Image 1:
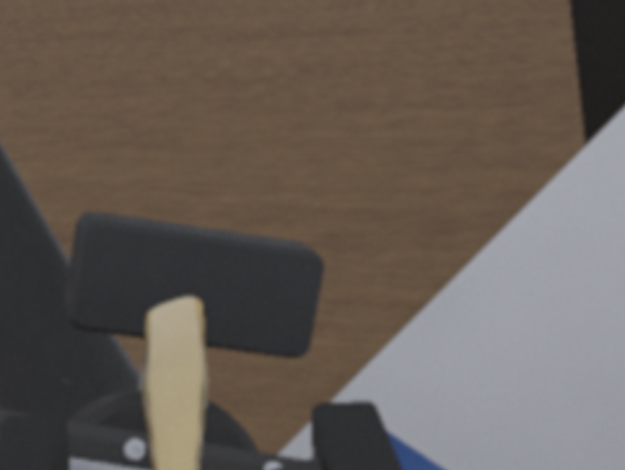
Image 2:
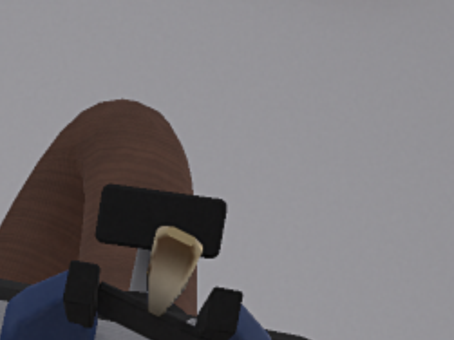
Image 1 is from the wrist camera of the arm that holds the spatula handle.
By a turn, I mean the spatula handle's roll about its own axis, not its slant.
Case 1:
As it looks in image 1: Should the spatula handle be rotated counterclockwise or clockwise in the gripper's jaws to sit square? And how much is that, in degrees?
clockwise, 15.5°

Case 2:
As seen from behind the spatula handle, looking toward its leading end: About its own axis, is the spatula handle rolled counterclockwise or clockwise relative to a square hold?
counterclockwise

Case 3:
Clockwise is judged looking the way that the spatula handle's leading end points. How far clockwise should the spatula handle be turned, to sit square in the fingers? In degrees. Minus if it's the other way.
+15.5

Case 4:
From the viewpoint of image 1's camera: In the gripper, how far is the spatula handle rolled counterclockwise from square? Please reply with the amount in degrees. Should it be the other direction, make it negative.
+15.5
